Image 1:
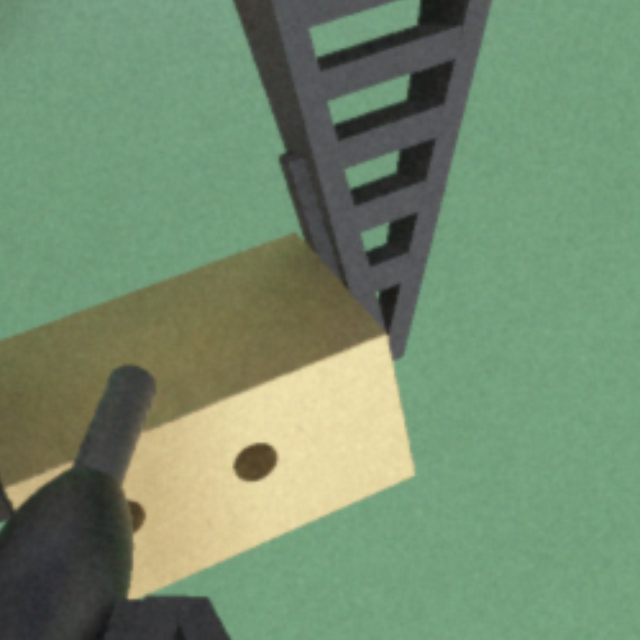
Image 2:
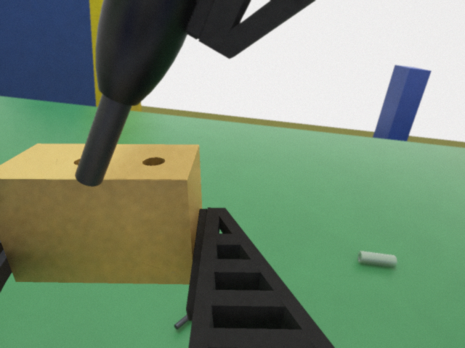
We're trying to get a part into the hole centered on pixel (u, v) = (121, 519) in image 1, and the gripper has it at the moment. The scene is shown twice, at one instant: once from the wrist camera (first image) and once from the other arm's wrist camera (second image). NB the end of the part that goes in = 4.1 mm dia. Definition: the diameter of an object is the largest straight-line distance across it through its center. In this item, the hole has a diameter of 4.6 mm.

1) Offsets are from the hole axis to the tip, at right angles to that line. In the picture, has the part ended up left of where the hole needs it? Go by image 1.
No

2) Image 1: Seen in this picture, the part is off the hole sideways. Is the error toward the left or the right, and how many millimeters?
Toward the right, 6.2 mm

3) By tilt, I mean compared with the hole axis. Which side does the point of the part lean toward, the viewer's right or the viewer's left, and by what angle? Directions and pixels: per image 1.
The viewer's right, 28°

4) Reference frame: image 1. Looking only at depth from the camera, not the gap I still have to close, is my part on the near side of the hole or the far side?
It's on the near side.

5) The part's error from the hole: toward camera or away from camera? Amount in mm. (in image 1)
Toward camera, 16.4 mm.

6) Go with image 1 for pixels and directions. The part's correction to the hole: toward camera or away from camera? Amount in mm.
Away from camera, 16.4 mm.
